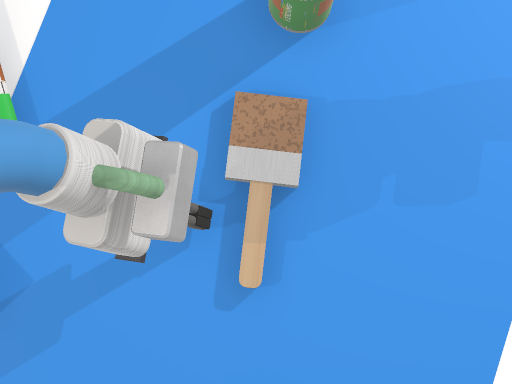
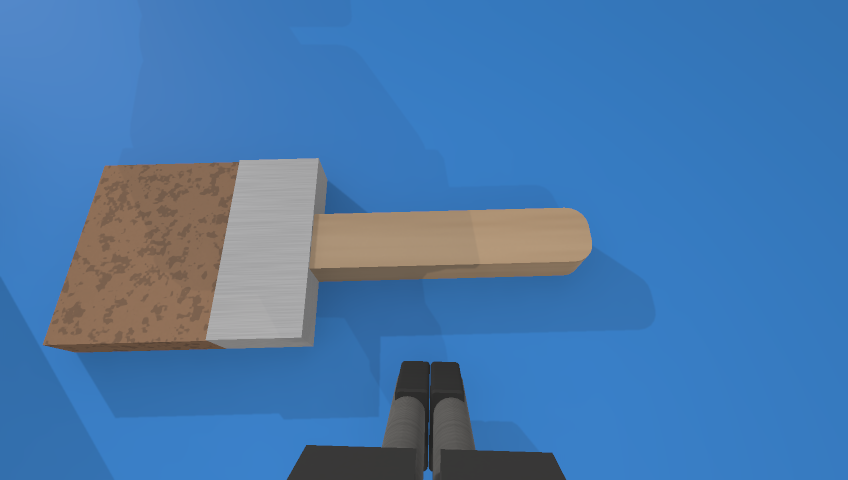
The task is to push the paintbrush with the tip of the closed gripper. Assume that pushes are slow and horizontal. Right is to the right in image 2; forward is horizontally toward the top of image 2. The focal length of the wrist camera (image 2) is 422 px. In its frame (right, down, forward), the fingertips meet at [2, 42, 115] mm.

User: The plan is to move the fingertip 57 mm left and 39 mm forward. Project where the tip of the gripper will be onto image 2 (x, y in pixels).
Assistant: [247, 262]

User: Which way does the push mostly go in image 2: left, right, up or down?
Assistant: left

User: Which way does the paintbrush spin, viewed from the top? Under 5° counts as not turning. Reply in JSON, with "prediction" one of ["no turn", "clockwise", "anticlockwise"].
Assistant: {"prediction": "clockwise"}
